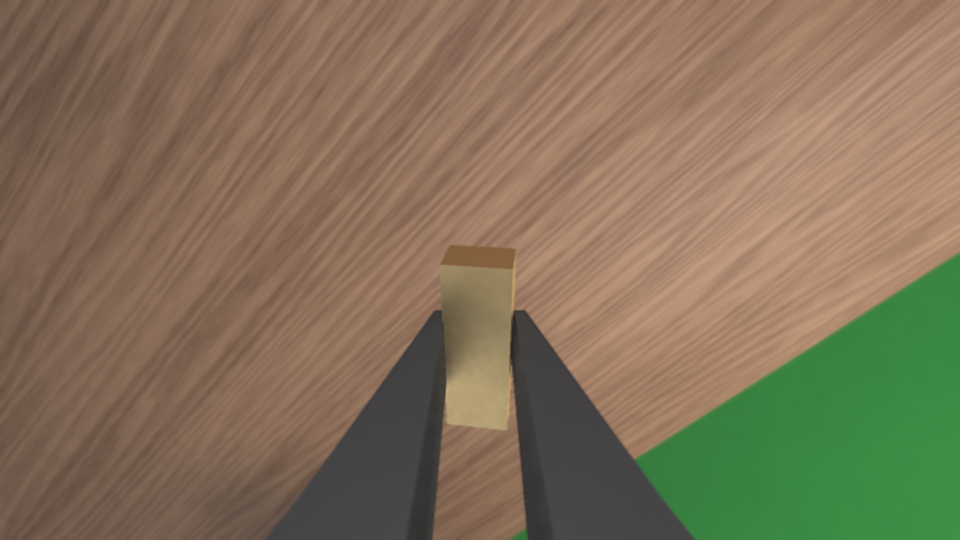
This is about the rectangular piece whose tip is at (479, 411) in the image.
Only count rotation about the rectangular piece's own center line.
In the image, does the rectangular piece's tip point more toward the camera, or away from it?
away
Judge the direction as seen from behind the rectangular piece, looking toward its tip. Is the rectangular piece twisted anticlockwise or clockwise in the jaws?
clockwise
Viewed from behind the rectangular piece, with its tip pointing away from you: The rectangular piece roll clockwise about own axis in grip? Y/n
yes
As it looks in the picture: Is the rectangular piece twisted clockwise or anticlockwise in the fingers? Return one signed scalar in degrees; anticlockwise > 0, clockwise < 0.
-8
